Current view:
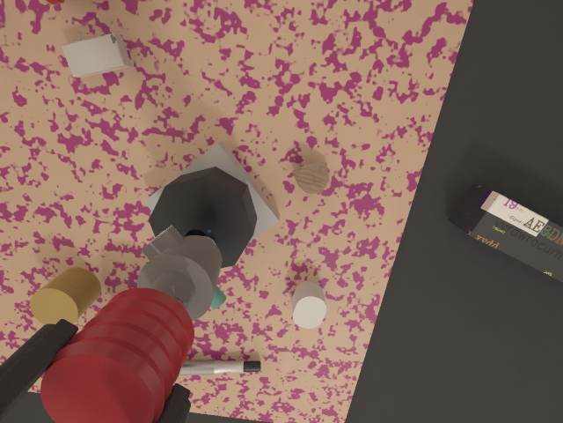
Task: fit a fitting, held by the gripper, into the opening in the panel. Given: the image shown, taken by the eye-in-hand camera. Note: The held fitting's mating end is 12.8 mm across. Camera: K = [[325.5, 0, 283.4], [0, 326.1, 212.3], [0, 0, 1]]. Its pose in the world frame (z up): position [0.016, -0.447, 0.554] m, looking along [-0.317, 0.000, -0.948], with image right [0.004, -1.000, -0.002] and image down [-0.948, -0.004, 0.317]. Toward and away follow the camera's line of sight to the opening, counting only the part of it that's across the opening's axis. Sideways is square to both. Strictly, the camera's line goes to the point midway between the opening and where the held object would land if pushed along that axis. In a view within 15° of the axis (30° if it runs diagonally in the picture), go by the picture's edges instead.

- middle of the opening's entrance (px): (196, 240)
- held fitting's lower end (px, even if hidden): (205, 246)
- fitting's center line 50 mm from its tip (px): (173, 293)
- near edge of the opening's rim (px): (202, 231)
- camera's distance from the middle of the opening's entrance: 19.2 cm
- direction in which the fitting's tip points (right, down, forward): [0.04, -0.29, 0.96]
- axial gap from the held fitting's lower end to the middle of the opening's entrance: 2.1 mm
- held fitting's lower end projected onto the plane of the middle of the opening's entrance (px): (206, 244)

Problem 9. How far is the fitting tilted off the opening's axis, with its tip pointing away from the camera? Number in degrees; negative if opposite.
0

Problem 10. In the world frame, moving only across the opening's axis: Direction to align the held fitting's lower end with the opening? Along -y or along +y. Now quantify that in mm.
+y, 5.5 mm

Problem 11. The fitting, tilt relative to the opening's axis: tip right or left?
right

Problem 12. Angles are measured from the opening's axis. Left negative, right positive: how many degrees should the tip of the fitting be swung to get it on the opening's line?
-3°

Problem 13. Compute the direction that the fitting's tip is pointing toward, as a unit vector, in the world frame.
[-0.03, -0.04, -1.00]

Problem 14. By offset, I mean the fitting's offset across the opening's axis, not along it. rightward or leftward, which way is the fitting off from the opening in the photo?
rightward

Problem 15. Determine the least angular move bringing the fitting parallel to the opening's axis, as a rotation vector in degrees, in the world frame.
[2, -2, 0]
